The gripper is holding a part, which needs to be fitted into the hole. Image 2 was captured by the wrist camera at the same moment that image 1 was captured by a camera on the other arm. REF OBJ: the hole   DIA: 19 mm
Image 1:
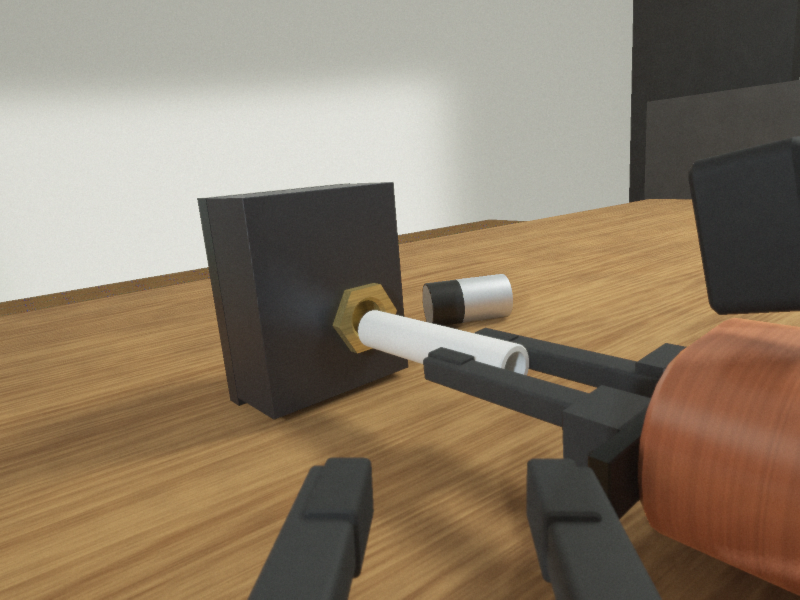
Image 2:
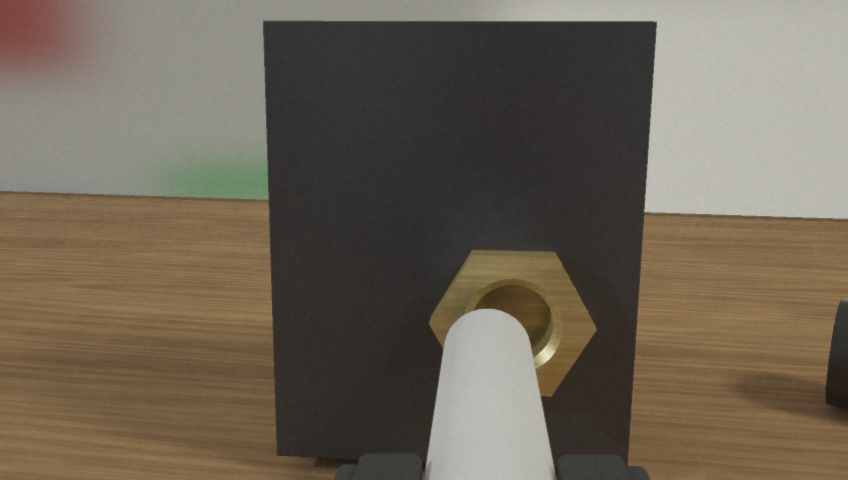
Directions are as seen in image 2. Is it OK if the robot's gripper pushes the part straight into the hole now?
Not yet. Move the part 5.9 mm to the right and 1.6 mm nearer to the camera. Then slide it straight in.
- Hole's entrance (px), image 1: (369, 318)
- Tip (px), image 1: (373, 328)
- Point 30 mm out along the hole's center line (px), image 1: (406, 328)
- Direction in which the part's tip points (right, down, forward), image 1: [-0.65, -0.13, 0.75]
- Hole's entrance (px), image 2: (512, 326)
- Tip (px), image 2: (487, 350)
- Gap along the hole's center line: 10.4 mm
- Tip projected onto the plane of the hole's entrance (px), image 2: (487, 335)
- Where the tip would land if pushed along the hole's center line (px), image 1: (360, 325)
